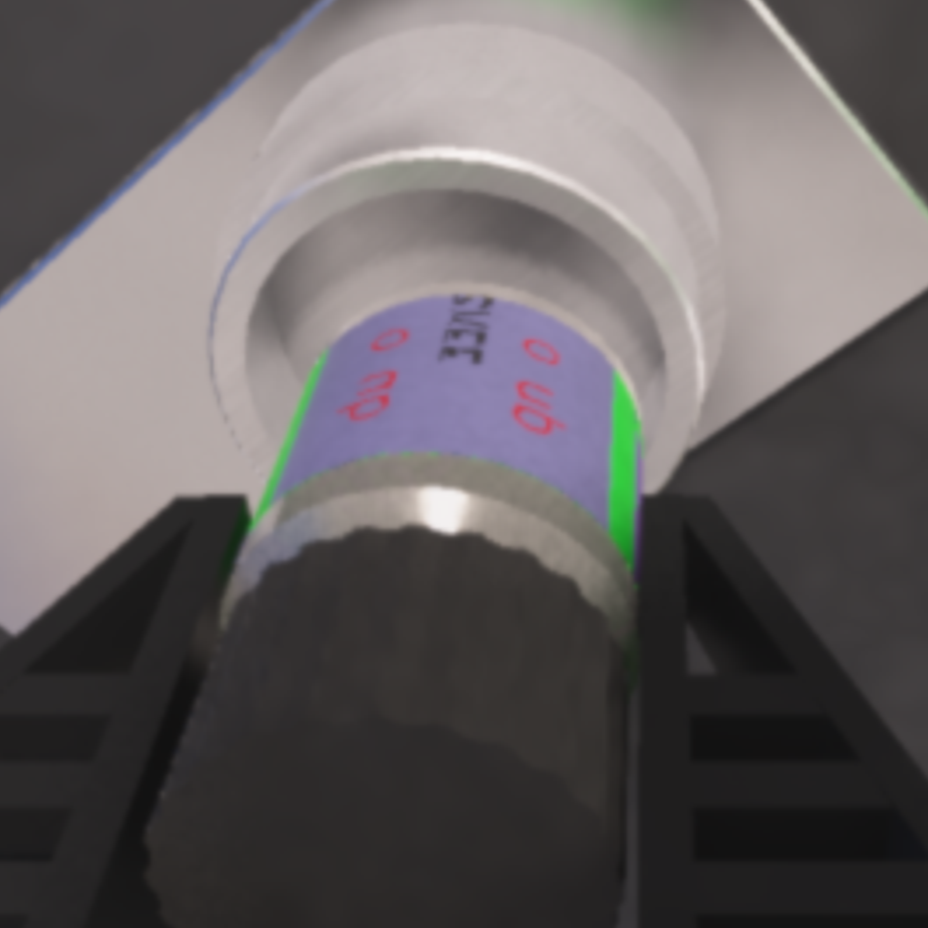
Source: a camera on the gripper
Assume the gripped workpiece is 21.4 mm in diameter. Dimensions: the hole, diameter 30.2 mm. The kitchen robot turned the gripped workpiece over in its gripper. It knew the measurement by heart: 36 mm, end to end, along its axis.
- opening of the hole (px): (457, 381)
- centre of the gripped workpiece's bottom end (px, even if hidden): (477, 412)
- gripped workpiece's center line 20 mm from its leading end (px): (436, 623)
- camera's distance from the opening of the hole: 10.0 cm
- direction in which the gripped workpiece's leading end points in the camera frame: [0.00, -0.53, 0.85]
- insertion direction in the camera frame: [0.00, -0.53, 0.85]
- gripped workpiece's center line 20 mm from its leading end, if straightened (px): (437, 623)
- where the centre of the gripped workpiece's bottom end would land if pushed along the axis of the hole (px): (490, 341)

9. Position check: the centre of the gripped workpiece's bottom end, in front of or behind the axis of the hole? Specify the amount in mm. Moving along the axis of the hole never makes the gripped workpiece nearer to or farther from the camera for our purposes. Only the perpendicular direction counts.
4 mm in front

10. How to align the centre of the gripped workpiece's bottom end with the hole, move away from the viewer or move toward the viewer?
away

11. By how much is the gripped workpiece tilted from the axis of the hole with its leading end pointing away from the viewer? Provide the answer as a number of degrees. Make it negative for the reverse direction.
0

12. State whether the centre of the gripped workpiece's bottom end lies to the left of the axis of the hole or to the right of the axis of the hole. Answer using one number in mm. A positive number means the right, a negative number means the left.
2

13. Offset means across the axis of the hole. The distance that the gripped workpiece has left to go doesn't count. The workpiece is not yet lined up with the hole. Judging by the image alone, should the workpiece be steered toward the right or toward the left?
Toward the left
